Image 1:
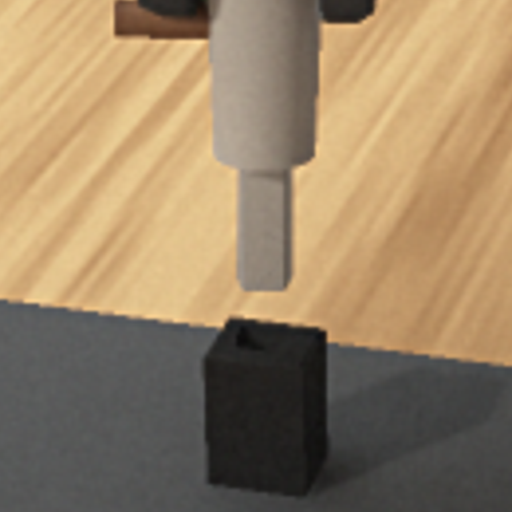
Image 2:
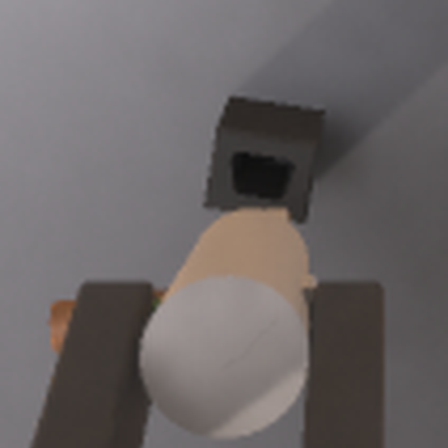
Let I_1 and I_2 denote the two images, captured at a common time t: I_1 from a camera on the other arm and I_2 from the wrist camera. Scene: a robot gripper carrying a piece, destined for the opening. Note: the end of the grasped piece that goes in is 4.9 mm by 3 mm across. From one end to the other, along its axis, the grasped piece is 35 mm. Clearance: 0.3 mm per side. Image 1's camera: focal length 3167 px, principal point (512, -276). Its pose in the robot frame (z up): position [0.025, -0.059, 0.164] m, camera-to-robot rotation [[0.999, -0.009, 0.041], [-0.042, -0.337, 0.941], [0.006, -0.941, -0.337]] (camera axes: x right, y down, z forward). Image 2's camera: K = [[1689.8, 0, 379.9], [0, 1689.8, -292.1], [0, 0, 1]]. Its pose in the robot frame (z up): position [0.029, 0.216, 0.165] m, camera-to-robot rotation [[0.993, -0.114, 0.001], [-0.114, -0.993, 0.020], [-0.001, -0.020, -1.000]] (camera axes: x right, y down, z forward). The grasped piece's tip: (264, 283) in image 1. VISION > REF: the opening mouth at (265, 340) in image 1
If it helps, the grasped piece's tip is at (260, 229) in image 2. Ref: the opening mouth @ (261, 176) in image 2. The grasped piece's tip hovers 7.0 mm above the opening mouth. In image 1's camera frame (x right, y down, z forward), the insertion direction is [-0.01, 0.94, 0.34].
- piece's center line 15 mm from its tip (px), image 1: (264, 119)
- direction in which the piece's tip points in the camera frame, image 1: [-0.02, 0.96, 0.27]
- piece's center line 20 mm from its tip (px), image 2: (242, 291)
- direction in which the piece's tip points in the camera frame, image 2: [-0.01, 0.09, 1.00]
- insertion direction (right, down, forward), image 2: [0.00, 0.02, 1.00]
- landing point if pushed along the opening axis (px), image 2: (266, 205)
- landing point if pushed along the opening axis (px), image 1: (266, 355)
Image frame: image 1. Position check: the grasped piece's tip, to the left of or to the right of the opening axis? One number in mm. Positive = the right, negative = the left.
+0.1
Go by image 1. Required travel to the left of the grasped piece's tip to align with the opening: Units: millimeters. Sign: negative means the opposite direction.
+0.1
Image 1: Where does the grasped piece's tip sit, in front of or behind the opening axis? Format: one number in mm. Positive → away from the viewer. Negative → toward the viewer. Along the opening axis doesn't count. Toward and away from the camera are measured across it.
-2.5
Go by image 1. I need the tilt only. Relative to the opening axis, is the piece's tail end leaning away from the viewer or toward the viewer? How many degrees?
away, 4°
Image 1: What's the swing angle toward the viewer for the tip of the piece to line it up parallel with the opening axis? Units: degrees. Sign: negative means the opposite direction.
-4
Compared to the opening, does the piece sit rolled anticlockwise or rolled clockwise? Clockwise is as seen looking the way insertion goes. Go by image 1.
anticlockwise
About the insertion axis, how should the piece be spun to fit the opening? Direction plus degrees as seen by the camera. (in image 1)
CW 15°
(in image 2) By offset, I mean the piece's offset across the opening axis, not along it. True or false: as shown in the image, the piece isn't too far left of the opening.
True
